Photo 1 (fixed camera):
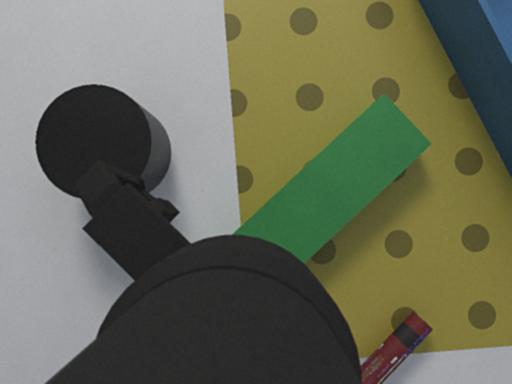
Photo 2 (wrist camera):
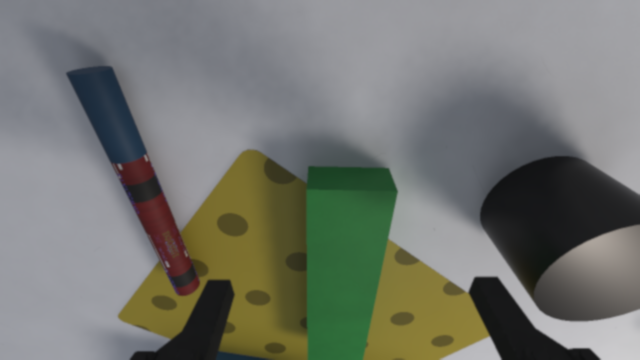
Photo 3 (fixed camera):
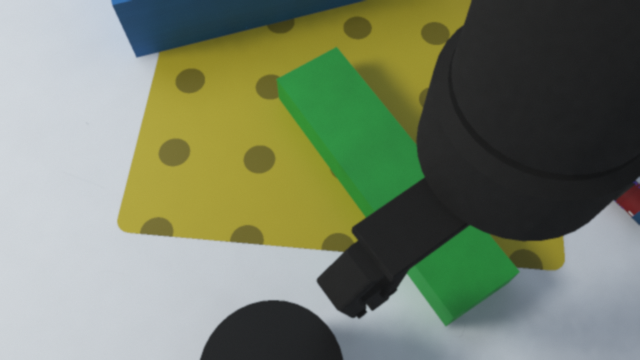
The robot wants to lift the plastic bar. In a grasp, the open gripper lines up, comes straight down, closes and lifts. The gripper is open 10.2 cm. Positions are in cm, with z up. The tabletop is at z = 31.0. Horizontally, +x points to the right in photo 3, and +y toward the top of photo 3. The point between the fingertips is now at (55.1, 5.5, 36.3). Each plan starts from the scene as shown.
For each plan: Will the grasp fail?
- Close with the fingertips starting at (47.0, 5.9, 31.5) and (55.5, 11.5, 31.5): No.
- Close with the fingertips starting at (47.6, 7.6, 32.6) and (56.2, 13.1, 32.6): No.
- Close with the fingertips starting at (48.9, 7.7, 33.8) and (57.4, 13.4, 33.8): Yes.
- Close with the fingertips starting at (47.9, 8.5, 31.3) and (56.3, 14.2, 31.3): No.
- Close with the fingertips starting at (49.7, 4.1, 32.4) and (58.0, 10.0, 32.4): No.
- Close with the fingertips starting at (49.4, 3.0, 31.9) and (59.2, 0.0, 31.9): Yes.
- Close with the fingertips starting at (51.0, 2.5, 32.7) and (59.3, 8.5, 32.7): No.
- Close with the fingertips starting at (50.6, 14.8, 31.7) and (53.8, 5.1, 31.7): Yes.
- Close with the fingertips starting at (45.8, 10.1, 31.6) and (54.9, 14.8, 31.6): No.
